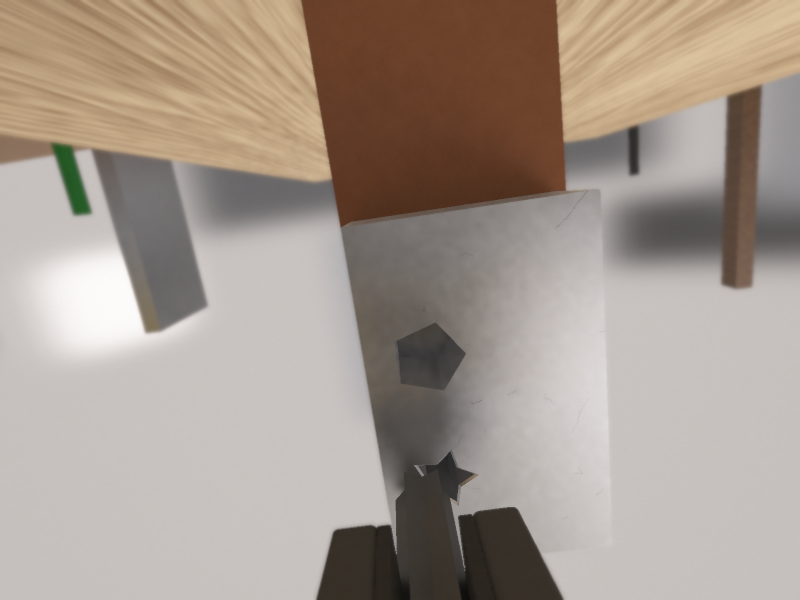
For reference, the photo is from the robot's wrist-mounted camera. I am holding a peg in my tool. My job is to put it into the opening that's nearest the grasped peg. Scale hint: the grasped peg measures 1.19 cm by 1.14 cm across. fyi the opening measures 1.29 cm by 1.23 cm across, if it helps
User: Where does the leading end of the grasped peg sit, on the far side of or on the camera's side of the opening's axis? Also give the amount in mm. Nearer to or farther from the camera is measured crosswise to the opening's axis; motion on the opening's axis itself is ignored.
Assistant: far side, 0.8 mm
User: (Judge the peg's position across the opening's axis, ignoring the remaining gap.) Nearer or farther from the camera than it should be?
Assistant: farther
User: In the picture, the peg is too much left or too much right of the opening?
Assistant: Too much left
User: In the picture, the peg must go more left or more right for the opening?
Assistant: More right
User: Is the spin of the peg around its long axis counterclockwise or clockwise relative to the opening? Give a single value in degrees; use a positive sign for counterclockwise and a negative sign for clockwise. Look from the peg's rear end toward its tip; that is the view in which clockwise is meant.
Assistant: -22.2
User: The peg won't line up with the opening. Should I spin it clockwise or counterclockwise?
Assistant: Spin it 22.2° counterclockwise.
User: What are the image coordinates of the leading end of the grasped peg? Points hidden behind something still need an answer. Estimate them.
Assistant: (422, 490)
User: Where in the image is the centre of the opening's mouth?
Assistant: (444, 479)
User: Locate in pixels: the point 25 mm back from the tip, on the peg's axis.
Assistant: (433, 594)
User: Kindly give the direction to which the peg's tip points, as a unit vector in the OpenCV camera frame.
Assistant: [0.00, -0.23, 0.97]
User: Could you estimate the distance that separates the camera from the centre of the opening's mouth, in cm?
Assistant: 10.3 cm
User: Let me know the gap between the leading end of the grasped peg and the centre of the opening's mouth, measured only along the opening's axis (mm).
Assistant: 1.7 mm
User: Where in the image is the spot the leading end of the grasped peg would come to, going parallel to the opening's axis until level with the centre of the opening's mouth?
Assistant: (421, 485)
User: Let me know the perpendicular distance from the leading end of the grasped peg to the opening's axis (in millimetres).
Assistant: 5.3 mm
